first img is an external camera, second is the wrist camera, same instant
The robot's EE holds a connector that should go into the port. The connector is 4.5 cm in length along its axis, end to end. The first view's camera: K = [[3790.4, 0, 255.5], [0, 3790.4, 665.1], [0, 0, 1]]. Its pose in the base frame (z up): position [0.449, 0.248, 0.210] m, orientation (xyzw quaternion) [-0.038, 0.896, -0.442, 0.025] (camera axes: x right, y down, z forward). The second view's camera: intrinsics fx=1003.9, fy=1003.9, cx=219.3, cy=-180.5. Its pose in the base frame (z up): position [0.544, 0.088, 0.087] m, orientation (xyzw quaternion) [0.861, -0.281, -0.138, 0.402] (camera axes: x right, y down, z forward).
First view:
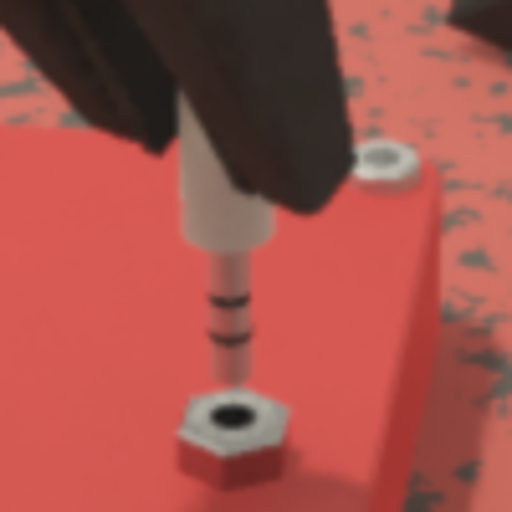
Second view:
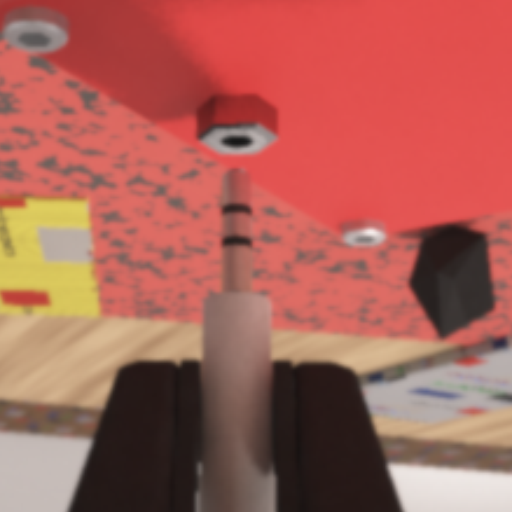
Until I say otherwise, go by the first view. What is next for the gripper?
It's lined up and straight, so guide it straight in.

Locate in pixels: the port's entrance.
(232, 417)

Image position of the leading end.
(231, 379)

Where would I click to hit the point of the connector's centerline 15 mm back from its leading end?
(227, 217)

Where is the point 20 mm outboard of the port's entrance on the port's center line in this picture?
(229, 202)

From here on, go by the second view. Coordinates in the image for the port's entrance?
(237, 141)

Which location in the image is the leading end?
(236, 172)

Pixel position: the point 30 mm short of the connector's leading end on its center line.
(236, 477)

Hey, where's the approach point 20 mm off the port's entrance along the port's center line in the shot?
(236, 324)

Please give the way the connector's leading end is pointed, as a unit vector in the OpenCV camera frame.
[0.01, -0.77, 0.64]

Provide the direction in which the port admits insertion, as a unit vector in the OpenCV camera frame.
[0.01, -0.77, 0.64]

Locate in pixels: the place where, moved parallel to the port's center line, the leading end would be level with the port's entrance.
(236, 140)

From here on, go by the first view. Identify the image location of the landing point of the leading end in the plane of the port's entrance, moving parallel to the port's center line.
(231, 418)

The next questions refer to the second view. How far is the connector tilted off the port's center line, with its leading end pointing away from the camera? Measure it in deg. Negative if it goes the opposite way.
0.1
